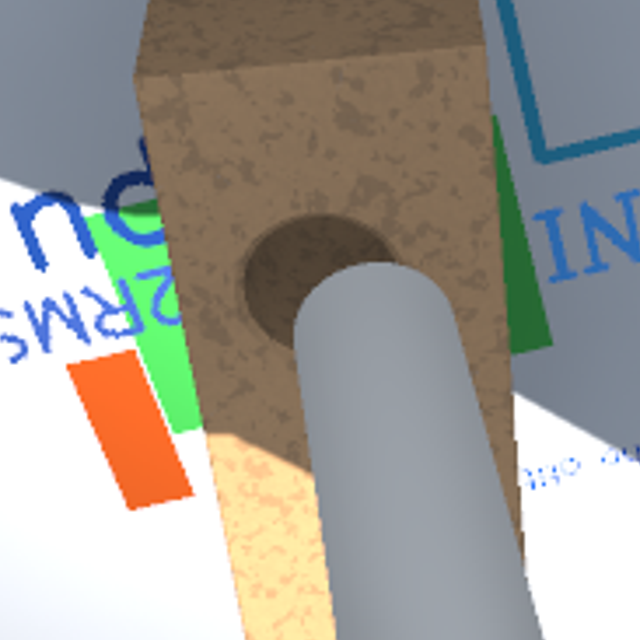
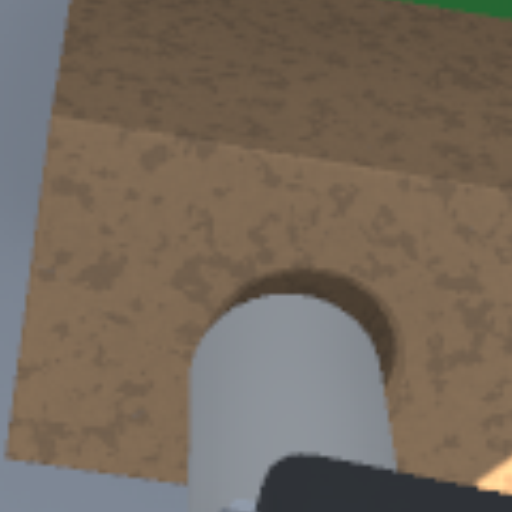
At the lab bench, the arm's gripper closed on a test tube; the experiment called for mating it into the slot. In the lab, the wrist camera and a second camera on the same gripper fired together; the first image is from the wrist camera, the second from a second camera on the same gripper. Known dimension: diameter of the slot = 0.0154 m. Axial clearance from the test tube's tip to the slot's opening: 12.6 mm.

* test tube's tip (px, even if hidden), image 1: [373, 329]
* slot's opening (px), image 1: [322, 292]
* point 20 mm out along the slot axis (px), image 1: [321, 403]
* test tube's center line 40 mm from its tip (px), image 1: [430, 598]
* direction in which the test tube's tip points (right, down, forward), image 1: [-0.15, -0.61, 0.78]
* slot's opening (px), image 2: [303, 359]
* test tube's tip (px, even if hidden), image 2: [284, 377]
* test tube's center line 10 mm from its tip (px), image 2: [289, 434]
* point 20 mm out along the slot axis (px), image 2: [308, 488]
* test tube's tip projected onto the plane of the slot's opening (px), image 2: [282, 300]
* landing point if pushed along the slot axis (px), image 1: [371, 262]
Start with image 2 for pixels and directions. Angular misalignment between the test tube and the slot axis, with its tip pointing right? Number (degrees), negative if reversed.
-1
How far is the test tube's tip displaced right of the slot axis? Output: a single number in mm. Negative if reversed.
-2
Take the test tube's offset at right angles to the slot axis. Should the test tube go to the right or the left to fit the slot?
It should go to the right.
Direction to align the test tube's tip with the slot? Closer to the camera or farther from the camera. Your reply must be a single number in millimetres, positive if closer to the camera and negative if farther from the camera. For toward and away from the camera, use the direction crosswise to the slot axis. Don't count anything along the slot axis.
-6
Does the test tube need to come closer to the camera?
No.
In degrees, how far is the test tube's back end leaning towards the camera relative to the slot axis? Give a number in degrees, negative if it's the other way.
5
